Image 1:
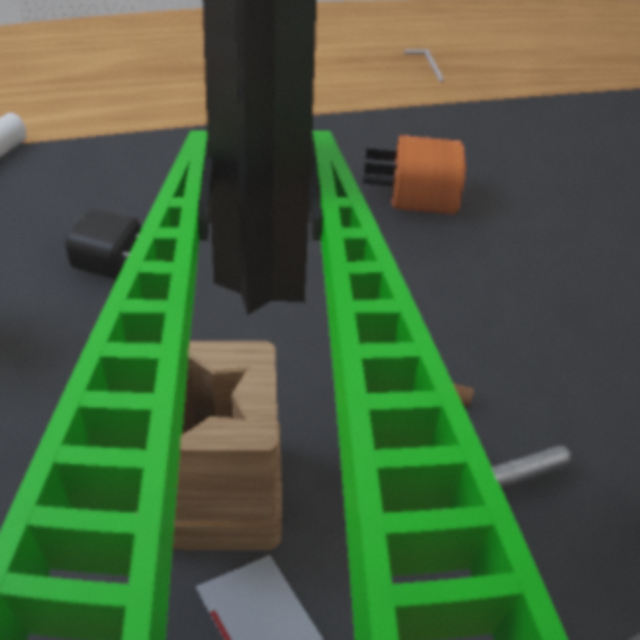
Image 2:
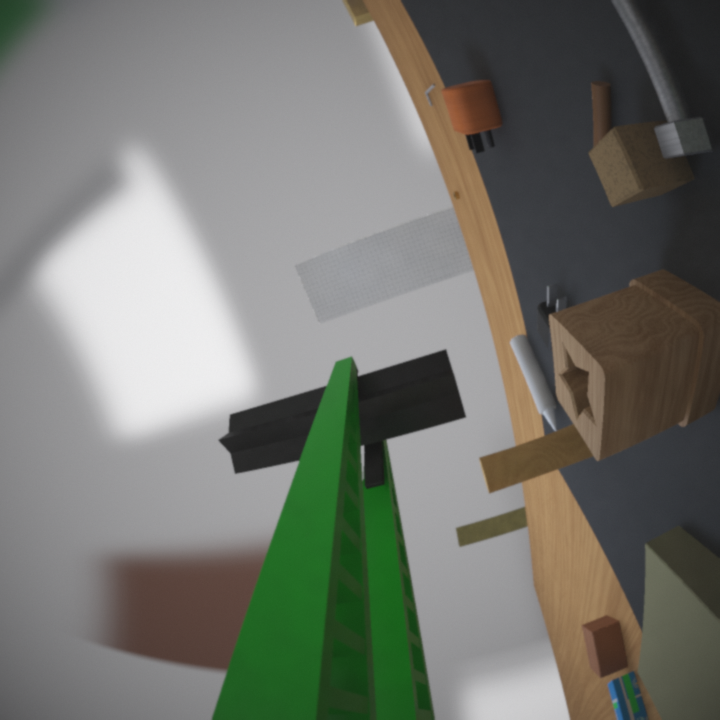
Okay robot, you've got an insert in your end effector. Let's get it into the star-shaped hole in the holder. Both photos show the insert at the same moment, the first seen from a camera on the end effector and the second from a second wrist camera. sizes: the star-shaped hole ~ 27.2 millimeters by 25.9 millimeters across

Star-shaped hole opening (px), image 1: (202, 392)
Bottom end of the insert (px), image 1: (263, 283)
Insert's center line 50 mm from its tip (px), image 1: (263, 84)
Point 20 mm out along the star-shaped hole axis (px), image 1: (197, 341)
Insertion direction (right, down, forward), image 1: [0.00, 0.84, 0.54]
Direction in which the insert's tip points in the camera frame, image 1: [0.00, 0.86, 0.51]
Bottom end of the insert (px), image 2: (457, 385)
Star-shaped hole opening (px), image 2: (576, 386)
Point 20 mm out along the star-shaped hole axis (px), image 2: (522, 406)
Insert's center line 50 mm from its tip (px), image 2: (305, 428)
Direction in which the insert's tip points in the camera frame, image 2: [0.93, -0.29, -0.22]
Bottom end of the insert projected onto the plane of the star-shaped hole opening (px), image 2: (572, 345)
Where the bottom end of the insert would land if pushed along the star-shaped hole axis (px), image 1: (262, 390)
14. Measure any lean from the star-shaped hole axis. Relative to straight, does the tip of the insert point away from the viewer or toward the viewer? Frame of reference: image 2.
toward
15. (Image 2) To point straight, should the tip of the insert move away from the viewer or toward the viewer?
away
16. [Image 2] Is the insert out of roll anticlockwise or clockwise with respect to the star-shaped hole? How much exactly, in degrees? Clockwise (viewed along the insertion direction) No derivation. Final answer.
0°
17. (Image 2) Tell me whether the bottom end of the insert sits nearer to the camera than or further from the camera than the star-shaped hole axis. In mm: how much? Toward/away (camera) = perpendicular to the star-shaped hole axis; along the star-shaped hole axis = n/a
Nearer, 9.8 mm
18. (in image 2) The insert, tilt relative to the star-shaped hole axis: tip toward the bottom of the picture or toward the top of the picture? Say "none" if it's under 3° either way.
none
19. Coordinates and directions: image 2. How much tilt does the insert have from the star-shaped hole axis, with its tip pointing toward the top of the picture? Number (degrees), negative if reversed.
-1
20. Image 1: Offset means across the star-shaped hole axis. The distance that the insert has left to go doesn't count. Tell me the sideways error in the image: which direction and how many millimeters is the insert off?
Right, 16.1 mm
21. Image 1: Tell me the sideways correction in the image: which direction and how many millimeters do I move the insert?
Left, 16.1 mm
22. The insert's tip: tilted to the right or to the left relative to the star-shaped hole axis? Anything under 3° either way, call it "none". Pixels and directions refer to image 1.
none
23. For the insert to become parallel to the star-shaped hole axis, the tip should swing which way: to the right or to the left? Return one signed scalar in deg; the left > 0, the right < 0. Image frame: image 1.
0
